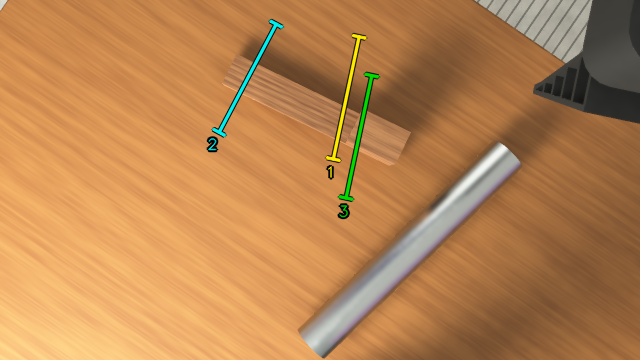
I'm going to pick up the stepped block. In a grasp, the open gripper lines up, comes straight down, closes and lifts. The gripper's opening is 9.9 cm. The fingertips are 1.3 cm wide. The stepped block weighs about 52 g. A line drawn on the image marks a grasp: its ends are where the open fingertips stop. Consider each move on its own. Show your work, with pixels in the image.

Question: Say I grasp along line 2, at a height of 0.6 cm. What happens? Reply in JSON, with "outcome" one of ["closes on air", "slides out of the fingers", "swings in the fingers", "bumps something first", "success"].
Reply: Open fingertips: (219, 132) and (276, 24)
Way in: clear.
The fingers overlap it by 0.5 cm from their tips.
Width at the pads: 2.6 cm
Once gripped, the pads press on it head-on.
Weight: about 52 g
Center of mass: (342, 122), 8.5 cm horizontally from the middle of where it's gripped
The pads can hold that.
Answer: {"outcome": "success"}

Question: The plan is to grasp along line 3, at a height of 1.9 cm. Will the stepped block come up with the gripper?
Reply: Open fingertips: (346, 198) and (371, 75)
Way in: clear.
The fingers overlap it by 3.1 cm from their tips.
Width at the pads: 2.9 cm
Once gripped, the pads press on it about 10° from head-on.
Weight: about 52 g
Center of mass: (342, 122), 1.5 cm horizontally from the middle of where it's gripped
The pads can hold that.
Answer: Yes
